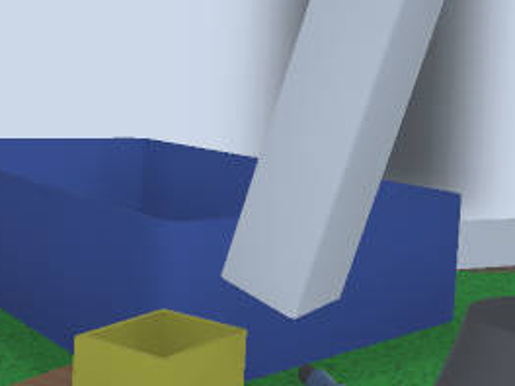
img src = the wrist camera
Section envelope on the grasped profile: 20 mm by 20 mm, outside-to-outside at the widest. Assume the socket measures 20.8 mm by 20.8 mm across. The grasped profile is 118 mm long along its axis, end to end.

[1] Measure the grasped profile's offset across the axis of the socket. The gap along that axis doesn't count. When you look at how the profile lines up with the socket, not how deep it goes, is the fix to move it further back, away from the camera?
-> No

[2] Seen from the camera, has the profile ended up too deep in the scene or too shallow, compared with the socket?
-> Too deep

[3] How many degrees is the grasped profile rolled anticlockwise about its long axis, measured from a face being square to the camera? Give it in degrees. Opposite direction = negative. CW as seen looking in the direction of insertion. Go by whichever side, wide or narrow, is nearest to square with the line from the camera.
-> -28

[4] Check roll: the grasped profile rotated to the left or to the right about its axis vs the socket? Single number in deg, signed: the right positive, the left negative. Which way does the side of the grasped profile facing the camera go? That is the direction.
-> 2

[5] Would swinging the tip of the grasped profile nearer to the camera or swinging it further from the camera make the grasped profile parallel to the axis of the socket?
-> Nearer

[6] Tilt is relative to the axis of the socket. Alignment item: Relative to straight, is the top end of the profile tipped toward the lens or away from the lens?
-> The top end is tipped 11° toward the lens.

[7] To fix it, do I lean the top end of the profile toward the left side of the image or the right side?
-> Left side

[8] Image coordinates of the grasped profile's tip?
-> (282, 286)

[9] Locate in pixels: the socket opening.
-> (163, 332)

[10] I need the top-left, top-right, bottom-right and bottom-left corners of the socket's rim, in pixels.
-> (85, 335), (163, 311), (237, 329), (164, 358)

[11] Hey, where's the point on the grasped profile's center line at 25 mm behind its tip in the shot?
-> (317, 181)

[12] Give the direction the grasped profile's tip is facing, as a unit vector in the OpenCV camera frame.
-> [-0.33, 0.93, 0.15]

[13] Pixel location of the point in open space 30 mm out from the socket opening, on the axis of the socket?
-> (172, 186)

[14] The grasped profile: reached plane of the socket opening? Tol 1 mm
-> No

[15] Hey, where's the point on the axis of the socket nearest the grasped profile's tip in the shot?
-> (166, 293)

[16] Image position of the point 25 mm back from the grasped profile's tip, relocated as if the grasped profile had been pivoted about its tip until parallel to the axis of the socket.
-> (289, 172)

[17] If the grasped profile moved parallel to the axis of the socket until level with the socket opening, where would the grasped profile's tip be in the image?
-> (279, 323)
